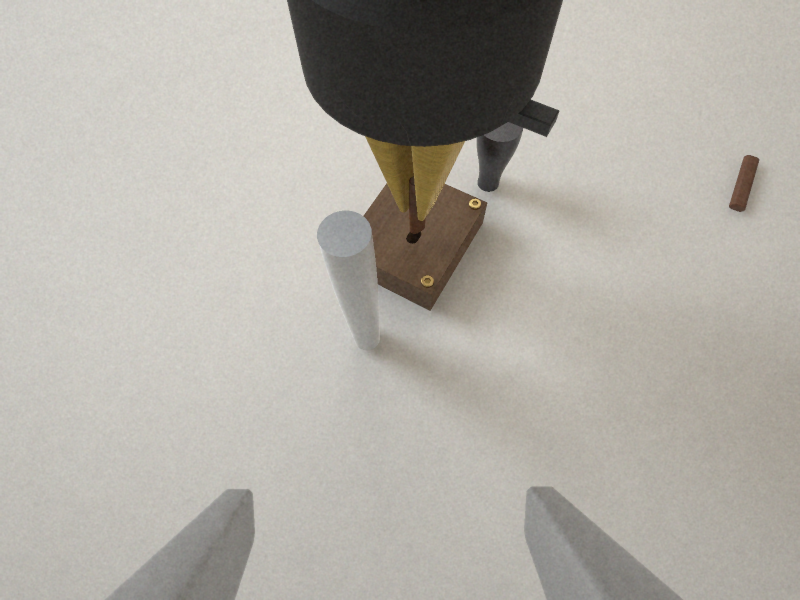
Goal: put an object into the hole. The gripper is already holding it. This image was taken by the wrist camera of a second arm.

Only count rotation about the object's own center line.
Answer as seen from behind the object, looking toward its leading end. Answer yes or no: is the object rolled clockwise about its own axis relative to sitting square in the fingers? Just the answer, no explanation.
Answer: Yes
